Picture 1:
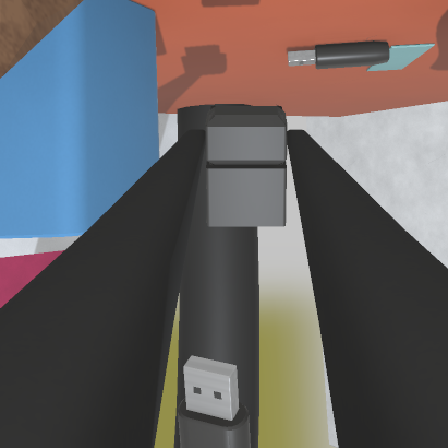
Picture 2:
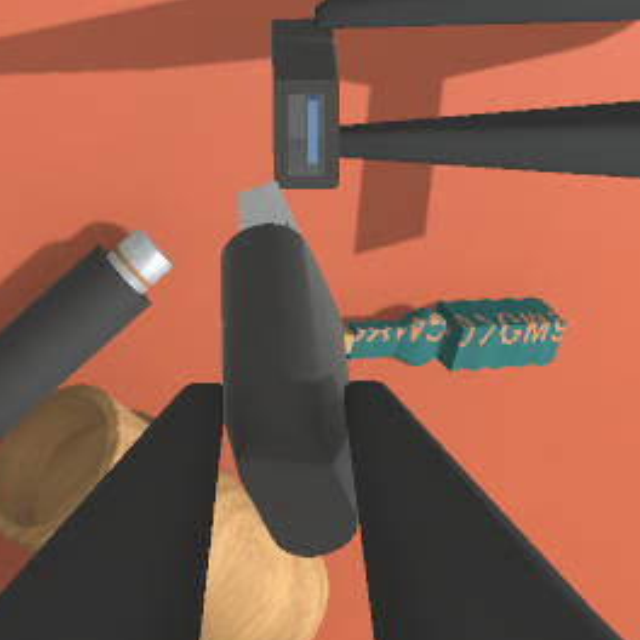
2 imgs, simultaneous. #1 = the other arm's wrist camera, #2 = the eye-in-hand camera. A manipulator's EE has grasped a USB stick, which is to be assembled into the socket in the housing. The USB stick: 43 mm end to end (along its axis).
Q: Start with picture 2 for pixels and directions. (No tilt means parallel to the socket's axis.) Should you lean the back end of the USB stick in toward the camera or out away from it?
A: toward

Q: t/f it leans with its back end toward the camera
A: false

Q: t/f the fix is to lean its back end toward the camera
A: true

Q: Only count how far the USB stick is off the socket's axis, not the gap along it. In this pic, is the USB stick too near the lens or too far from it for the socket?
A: Too near

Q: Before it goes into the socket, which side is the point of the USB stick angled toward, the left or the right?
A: It's angled toward the left.

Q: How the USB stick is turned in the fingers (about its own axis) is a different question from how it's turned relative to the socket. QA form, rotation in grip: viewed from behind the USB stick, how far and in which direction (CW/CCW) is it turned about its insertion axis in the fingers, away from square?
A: 21.1° CCW

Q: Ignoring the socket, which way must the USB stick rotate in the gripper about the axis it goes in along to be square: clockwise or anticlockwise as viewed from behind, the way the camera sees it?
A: clockwise

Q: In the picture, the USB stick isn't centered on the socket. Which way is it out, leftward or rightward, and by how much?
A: Leftward, 4.0 mm

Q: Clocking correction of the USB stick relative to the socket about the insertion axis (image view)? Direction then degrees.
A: CW 21.2 deg
